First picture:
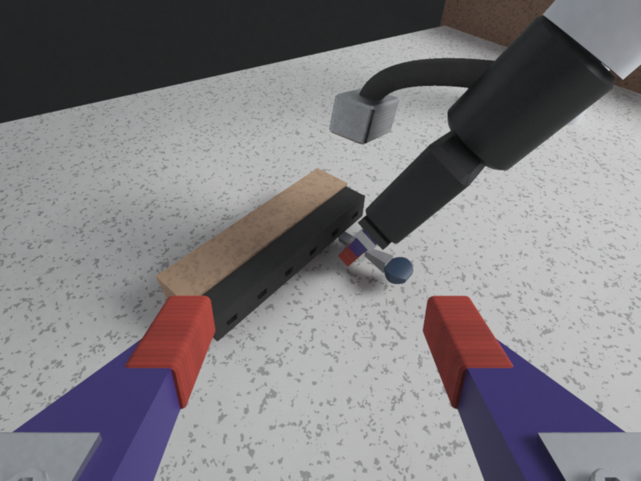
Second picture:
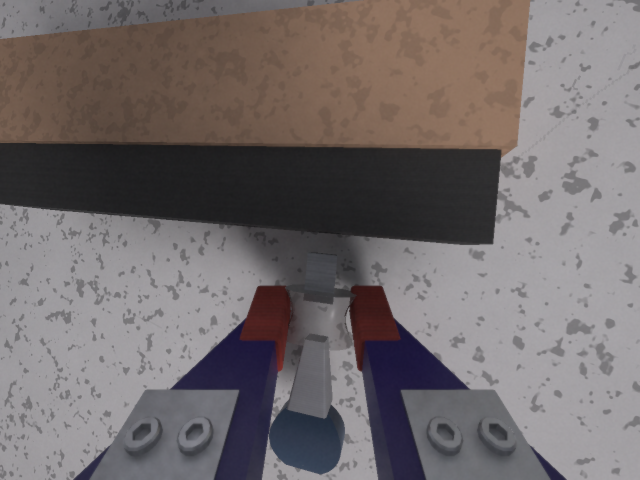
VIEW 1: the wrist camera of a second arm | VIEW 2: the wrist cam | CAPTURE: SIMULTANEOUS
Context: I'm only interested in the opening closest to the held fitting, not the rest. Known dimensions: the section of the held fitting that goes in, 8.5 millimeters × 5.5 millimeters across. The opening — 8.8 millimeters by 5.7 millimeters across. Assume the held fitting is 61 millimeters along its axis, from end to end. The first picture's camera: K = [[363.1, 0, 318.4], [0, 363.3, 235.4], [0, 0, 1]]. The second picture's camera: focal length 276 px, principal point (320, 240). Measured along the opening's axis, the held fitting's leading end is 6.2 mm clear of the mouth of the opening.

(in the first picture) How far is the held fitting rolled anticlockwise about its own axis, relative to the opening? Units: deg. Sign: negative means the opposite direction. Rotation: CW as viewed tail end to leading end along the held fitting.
0
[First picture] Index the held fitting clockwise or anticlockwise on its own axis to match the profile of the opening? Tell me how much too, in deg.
0°
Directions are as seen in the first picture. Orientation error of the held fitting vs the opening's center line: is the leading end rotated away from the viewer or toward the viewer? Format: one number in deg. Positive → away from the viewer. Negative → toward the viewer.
0
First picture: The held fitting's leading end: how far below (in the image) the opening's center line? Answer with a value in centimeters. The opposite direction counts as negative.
+0.01
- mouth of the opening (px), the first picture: (335, 232)
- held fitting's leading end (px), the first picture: (341, 236)
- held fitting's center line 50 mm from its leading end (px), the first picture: (396, 269)
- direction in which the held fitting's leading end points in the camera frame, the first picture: [-0.76, -0.46, 0.45]
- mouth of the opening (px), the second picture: (326, 232)
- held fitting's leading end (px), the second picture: (324, 253)
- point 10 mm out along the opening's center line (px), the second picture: (323, 266)
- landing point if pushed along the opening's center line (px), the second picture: (326, 232)
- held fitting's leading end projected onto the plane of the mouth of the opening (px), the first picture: (335, 232)
